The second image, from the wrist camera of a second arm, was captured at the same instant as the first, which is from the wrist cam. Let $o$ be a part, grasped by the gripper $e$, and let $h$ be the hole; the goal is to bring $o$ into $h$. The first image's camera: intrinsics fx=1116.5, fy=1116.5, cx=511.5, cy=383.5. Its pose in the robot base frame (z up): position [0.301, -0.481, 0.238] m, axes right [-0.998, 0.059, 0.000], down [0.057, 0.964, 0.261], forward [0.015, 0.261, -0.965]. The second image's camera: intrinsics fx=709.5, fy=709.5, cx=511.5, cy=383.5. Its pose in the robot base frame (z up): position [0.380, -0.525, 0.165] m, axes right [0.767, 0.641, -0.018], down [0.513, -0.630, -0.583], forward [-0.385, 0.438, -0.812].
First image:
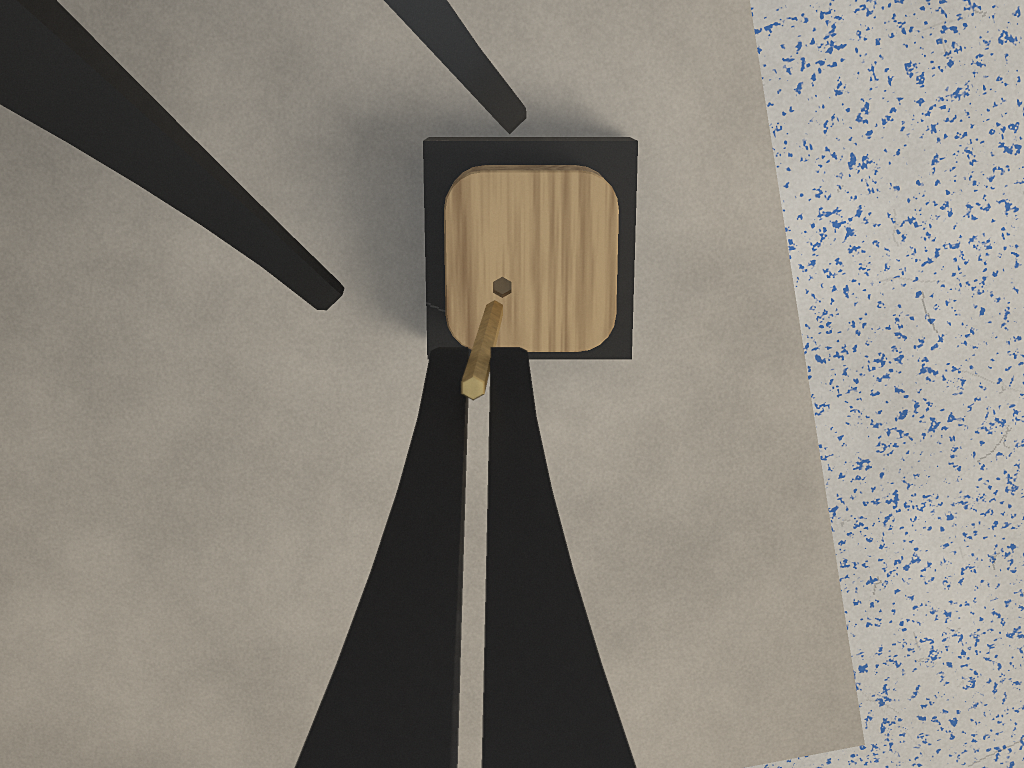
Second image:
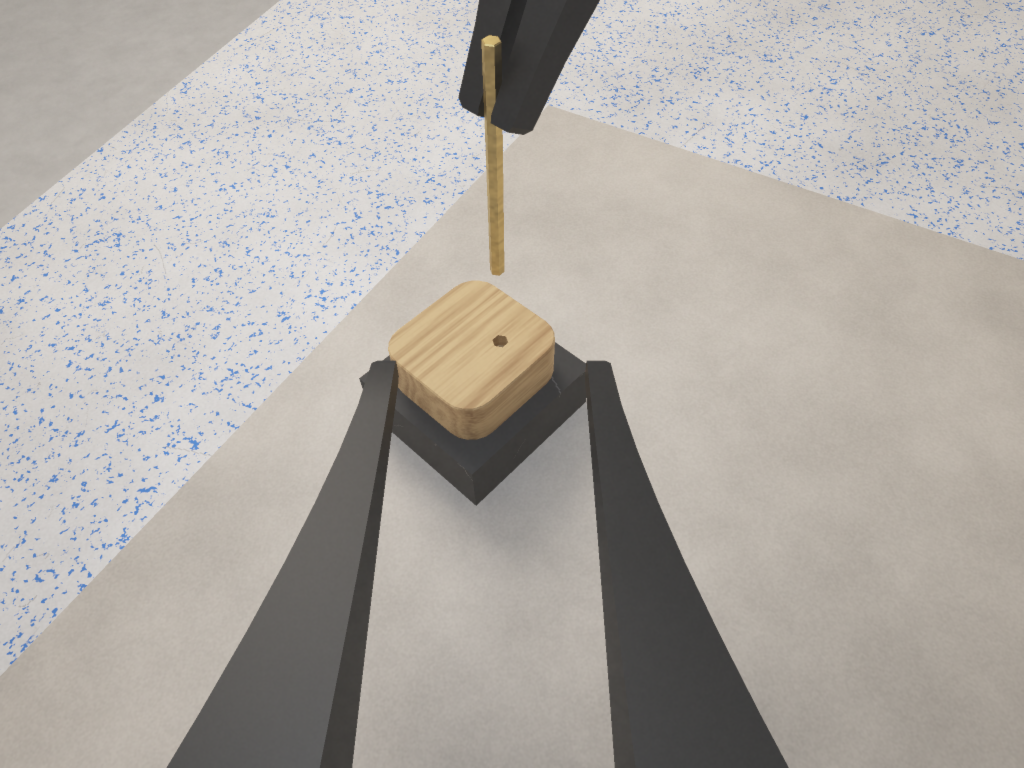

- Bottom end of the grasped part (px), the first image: [494, 309]
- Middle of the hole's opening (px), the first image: [502, 287]
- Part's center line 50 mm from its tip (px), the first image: [474, 384]
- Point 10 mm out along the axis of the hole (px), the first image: [501, 297]
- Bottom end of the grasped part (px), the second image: [497, 271]
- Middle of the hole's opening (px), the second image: [500, 341]
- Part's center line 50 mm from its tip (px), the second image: [491, 52]
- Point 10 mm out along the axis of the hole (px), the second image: [499, 314]
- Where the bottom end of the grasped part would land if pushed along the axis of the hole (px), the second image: [500, 345]
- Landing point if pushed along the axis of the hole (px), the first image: [496, 282]
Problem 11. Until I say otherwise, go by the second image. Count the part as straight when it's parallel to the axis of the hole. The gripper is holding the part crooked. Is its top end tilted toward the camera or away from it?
toward
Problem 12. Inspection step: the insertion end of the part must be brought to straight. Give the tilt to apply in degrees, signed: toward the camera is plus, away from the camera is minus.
2°
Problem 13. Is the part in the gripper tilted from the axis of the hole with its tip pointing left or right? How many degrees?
Left, 1°
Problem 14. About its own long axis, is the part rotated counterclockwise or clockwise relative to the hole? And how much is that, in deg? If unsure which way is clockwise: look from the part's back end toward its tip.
0°
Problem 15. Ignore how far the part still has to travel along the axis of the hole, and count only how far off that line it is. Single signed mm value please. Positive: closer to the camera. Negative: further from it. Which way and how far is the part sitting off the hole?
1
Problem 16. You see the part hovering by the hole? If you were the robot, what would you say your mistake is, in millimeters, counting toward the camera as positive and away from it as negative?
+1 mm
